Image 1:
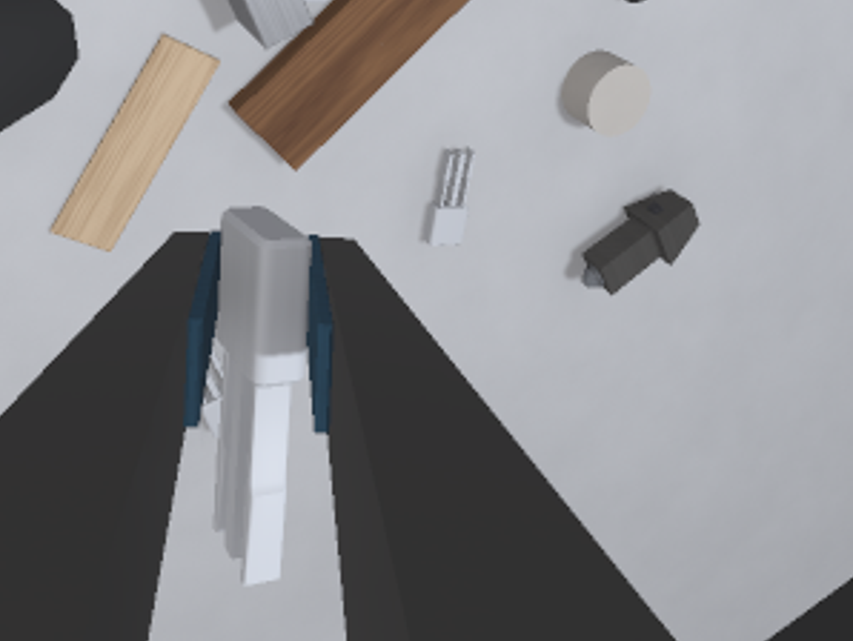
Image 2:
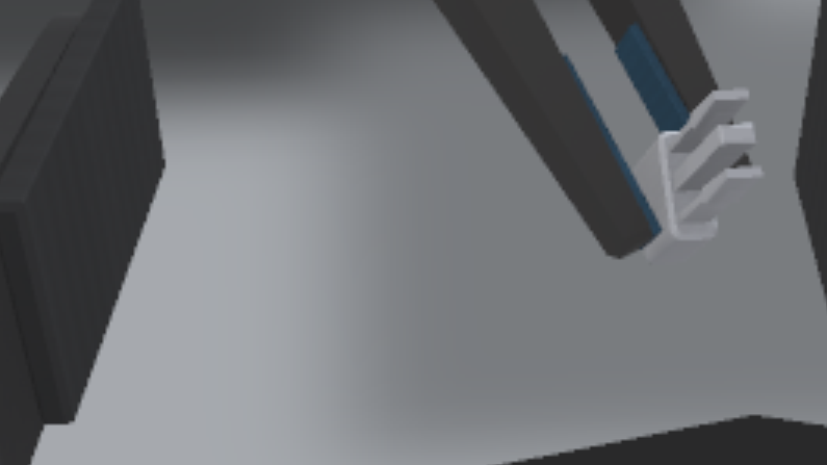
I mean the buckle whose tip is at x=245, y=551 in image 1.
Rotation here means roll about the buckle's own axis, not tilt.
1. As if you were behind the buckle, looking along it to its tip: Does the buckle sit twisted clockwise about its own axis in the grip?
no
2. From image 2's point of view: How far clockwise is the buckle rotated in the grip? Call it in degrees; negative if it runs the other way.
22
